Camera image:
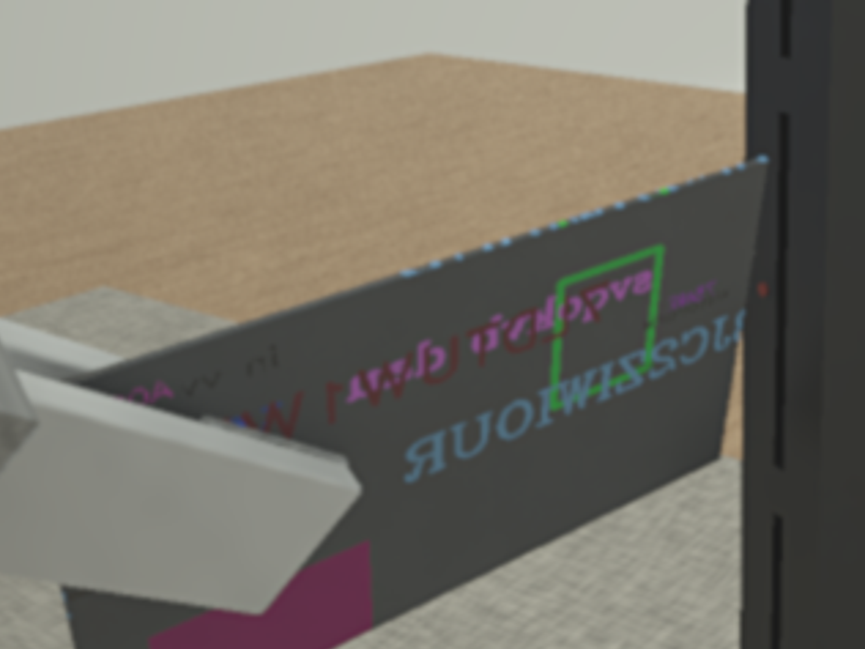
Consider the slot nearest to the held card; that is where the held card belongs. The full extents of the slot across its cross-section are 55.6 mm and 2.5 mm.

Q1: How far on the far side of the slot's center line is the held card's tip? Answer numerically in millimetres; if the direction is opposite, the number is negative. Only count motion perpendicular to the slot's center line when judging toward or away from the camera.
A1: -4

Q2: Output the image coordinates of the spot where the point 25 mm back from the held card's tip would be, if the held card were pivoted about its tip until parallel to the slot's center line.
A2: x=586, y=361

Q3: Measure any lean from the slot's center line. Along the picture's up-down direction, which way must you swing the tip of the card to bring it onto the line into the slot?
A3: Downward

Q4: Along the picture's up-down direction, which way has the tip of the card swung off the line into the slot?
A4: Upward

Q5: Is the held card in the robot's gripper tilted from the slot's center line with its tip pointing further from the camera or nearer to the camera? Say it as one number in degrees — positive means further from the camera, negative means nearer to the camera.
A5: -2

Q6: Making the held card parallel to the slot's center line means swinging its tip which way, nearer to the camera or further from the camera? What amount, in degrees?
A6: 2 degrees further

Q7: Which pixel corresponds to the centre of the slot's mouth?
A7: x=781, y=296

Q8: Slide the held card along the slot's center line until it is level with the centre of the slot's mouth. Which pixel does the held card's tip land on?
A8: x=800, y=303

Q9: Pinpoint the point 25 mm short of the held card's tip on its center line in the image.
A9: x=588, y=382

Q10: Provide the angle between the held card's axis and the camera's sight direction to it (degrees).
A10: 58

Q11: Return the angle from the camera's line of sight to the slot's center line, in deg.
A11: 53

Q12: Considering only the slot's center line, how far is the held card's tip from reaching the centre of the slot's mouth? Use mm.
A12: 11 mm

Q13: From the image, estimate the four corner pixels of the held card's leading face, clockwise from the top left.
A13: x=763, y=164, x=767, y=168, x=722, y=452, x=719, y=448

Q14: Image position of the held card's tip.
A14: x=741, y=318

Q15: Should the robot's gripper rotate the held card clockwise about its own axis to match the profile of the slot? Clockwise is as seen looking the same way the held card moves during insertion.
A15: no

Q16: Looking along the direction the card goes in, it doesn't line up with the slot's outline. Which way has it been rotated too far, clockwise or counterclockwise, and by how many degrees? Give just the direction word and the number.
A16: clockwise 19

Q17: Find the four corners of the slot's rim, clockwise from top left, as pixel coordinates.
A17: x=779, y=111, x=790, y=114, x=783, y=471, x=773, y=465
